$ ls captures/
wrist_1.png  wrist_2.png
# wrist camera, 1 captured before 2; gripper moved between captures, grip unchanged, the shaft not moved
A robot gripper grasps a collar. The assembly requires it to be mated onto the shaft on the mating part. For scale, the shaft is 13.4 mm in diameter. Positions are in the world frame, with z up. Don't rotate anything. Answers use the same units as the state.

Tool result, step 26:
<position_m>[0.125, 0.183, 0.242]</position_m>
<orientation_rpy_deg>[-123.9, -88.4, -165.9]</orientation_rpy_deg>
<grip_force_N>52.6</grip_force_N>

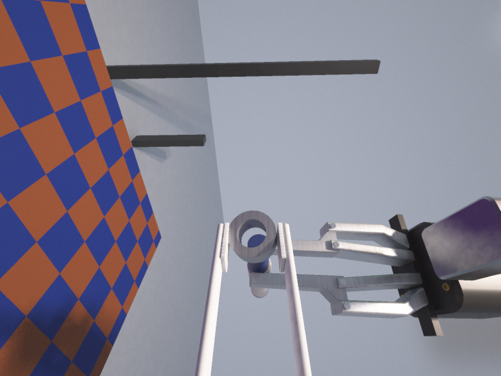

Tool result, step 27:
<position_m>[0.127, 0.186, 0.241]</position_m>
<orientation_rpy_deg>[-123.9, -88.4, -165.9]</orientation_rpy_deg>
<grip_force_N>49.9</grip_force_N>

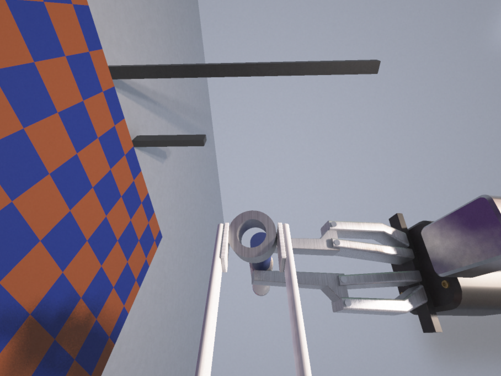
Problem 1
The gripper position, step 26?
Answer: [0.125, 0.183, 0.242]
